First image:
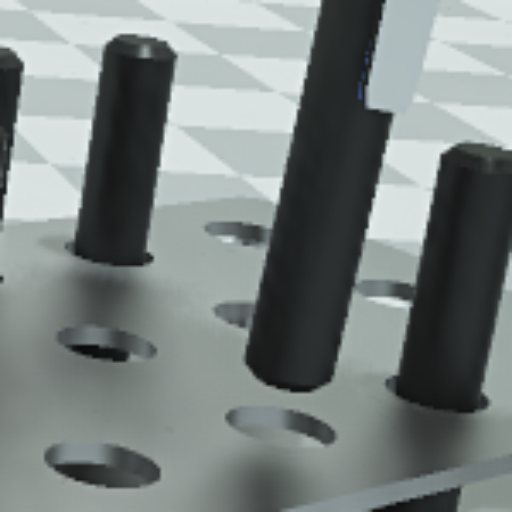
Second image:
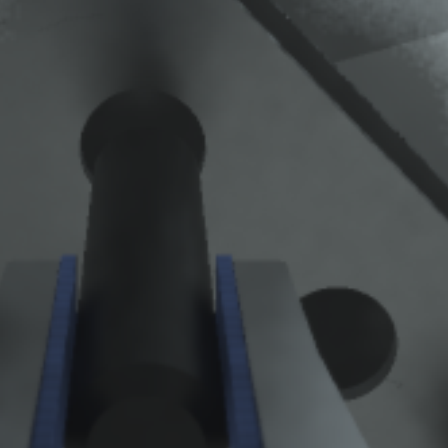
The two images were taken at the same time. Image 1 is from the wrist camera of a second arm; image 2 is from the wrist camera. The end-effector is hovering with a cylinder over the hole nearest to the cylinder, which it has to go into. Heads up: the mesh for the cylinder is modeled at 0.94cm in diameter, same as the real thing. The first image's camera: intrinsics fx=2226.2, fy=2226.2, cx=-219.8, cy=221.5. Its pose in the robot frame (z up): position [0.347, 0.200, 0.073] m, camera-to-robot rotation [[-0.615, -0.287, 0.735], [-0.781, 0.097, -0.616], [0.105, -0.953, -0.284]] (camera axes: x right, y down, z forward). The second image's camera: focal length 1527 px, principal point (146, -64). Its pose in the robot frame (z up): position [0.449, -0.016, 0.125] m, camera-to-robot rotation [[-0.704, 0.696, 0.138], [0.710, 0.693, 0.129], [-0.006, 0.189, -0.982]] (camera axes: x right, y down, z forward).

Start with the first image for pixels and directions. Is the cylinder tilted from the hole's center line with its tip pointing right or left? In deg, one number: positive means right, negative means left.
-2.1
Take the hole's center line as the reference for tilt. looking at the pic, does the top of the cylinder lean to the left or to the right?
right
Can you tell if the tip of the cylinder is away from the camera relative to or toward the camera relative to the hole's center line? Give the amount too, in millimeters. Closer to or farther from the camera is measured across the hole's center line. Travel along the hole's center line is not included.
0 mm
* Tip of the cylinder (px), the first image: (285, 380)
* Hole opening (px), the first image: (280, 426)
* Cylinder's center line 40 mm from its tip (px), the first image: (368, 9)
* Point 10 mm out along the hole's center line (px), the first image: (297, 337)
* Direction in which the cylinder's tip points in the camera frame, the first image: [-0.14, 0.95, 0.29]
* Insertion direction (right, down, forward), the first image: [-0.11, 0.95, 0.28]
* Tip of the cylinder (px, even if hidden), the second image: (146, 173)
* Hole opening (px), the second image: (142, 149)
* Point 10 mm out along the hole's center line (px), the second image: (141, 187)
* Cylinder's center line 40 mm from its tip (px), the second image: (146, 369)
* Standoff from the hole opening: 5 mm
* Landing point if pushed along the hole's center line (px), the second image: (146, 153)
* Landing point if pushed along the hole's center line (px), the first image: (277, 426)
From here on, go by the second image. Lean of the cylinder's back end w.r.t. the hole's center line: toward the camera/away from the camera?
Toward
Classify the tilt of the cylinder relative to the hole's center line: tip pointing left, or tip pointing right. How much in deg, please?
Left, 0.3 degrees
